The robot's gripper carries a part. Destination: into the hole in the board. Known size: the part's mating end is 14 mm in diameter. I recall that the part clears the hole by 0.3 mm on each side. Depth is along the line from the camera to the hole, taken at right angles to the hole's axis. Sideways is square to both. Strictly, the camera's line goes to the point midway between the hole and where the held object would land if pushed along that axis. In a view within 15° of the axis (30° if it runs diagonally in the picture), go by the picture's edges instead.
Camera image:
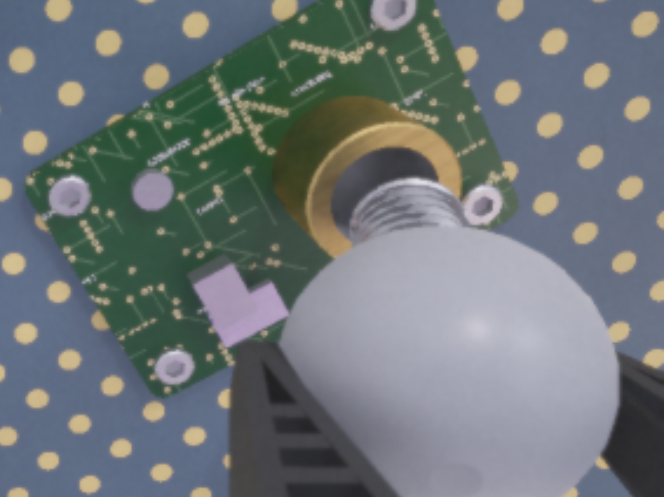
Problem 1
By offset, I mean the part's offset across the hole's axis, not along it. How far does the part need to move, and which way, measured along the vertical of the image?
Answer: 0.7 mm toward the top
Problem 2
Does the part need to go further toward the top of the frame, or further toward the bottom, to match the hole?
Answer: Further toward the top
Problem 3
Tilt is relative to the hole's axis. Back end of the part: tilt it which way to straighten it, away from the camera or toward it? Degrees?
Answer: Away from the camera, 7°
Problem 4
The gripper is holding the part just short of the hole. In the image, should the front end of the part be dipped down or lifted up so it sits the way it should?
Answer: down
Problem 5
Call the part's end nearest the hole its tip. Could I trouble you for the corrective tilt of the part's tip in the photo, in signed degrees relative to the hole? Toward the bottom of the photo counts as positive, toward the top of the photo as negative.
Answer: +18°
